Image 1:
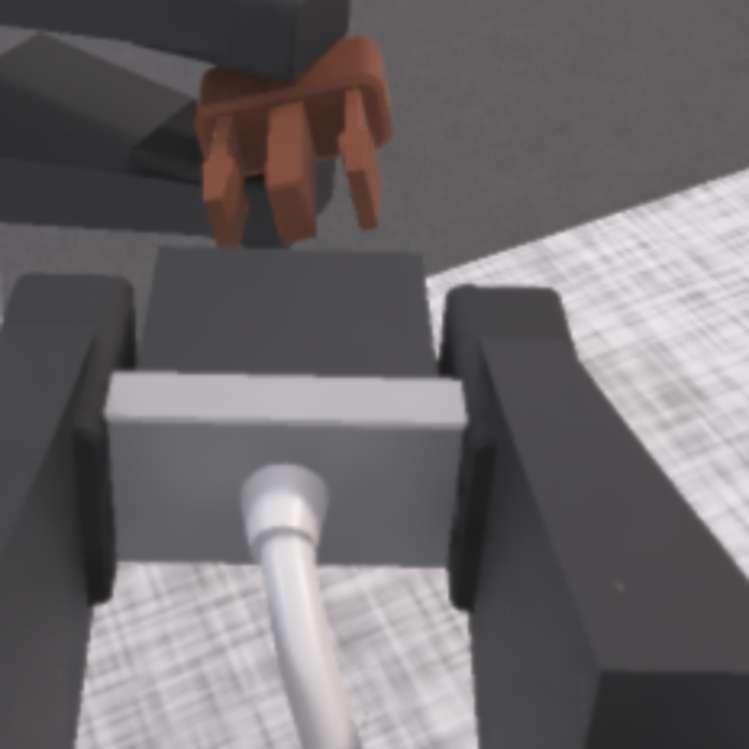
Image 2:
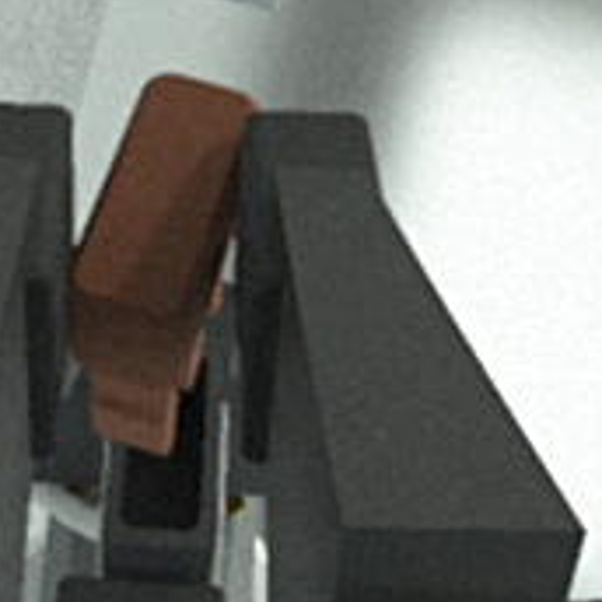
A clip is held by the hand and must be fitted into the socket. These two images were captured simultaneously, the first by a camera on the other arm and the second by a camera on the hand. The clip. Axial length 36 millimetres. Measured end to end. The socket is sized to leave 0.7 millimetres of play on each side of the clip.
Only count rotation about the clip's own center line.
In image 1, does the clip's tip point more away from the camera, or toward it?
Toward
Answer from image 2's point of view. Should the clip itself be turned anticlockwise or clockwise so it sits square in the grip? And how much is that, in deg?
Anticlockwise, 17°
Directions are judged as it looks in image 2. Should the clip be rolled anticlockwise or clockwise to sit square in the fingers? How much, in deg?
Anticlockwise, 17°
